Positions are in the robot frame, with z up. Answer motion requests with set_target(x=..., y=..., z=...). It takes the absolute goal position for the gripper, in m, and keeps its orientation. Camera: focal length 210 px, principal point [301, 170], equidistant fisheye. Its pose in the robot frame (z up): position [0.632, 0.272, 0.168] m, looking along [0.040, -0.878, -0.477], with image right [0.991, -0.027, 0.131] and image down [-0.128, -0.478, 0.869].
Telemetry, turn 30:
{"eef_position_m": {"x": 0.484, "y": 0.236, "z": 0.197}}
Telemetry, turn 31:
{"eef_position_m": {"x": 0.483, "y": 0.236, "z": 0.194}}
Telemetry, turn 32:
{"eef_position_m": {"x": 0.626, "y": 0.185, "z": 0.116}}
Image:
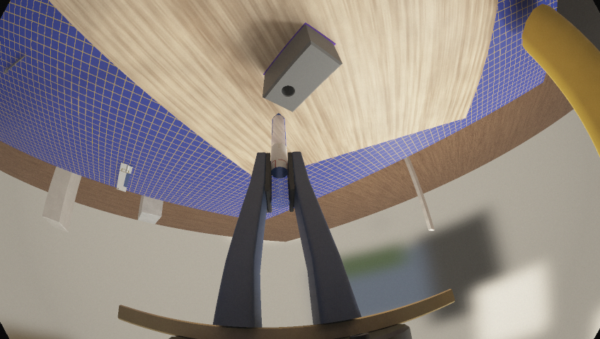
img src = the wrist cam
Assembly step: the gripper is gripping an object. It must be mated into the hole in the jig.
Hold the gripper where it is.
set_target(x=0.626, y=0.185, z=0.116)
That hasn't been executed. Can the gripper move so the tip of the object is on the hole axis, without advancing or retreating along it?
set_target(x=0.632, y=0.178, z=0.117)
